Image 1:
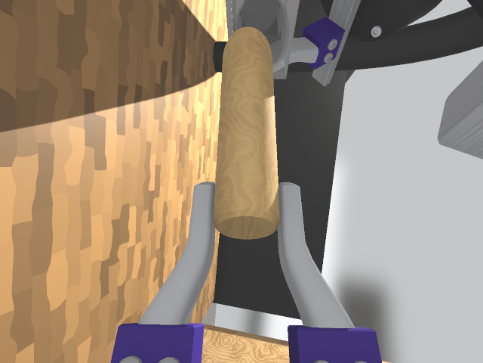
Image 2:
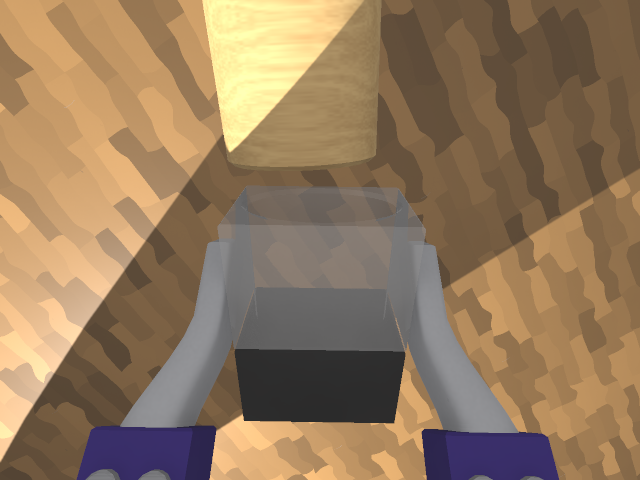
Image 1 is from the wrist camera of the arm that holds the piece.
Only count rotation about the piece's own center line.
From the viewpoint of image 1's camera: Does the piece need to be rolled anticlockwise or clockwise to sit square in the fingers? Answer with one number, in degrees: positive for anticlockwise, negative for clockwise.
0
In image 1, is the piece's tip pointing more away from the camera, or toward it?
Away
